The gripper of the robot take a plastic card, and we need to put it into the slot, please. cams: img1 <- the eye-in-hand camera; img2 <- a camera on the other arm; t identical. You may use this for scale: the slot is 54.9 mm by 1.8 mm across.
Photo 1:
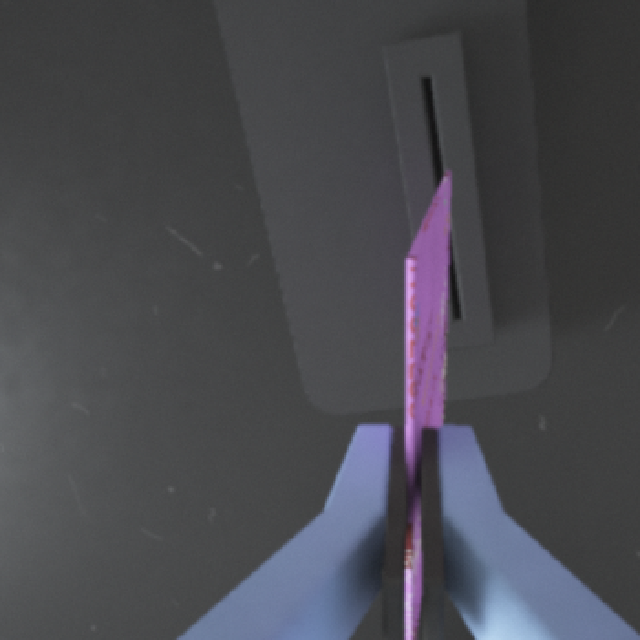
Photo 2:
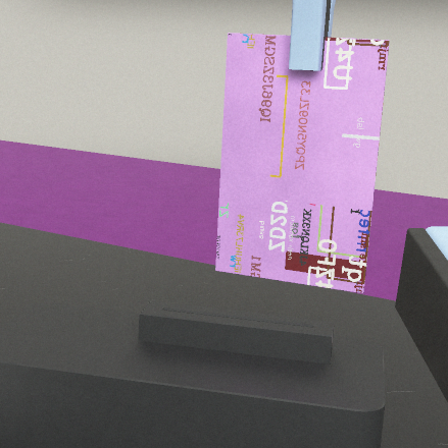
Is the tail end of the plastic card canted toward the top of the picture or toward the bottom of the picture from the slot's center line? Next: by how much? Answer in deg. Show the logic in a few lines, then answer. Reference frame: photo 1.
Tip at [445, 298]
50 mm back along its center line: [430, 379]
If it were straight, that would be at [445, 377]
The difference has a component of 2.0 px toward the bottom of the picture
At about 5.81 px/mm, that's 2.0 / 5.81 = 0.3 mm
Its tail end leans asin(0.3 / 50) = 0° that way
Answer: 0°
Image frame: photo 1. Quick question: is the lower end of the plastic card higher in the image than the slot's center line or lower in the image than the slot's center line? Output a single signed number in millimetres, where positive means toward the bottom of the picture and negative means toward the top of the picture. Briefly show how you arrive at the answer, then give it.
Tip at [445, 298], slot at [443, 206]
Gap along the axis ≈ 16.1 mm
Pushed straight in, it lands at [445, 281]
Its miss has a component of 75.1 px toward the bottom of the picture
Scale that way ≈ 4.27 px/mm
Offset = 75.1 / 4.27 = 17.6 mm
Answer: 17.6
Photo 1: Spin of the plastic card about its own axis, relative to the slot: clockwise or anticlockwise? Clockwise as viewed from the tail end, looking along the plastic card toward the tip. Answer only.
clockwise
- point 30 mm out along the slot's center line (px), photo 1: [443, 228]
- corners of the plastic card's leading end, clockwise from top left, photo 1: [446, 177], [450, 177], [444, 404], [440, 404]
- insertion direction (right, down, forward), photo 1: [0.03, -0.43, 0.90]
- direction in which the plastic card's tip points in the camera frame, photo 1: [0.08, -0.43, 0.90]
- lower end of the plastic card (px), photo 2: [287, 281]
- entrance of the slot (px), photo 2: [236, 317]
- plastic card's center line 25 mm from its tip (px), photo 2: [292, 214]
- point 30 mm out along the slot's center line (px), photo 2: [241, 238]
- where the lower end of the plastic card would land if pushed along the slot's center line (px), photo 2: [283, 324]
